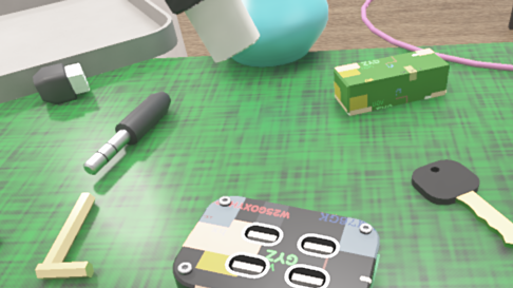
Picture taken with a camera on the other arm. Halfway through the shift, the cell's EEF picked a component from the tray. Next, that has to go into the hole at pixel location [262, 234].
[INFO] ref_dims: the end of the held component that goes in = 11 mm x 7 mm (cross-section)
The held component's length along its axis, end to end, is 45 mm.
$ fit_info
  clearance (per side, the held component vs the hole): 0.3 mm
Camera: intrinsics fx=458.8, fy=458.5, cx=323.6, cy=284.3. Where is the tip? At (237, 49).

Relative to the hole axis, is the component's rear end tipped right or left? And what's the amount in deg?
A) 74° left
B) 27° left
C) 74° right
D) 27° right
B

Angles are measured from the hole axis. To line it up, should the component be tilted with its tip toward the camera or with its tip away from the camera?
Tilt it 10° with its tip away from the camera.

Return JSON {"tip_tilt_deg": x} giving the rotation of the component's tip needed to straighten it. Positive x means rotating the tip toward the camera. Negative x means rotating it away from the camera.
{"tip_tilt_deg": -10}

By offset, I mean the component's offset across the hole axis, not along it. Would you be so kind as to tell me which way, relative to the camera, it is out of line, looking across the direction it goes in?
Toward the camera

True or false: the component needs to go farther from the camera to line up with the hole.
True

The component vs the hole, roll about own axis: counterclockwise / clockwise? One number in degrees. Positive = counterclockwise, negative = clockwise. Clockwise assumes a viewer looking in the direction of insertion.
18

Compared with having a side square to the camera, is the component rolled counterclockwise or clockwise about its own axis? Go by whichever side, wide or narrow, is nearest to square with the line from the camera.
clockwise

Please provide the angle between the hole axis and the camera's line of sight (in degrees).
46

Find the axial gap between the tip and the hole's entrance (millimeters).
59.8

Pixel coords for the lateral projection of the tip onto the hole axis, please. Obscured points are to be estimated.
(246, 37)

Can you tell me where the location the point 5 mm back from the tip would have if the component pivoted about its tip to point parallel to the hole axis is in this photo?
(235, 24)

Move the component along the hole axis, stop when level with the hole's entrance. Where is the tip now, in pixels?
(256, 247)
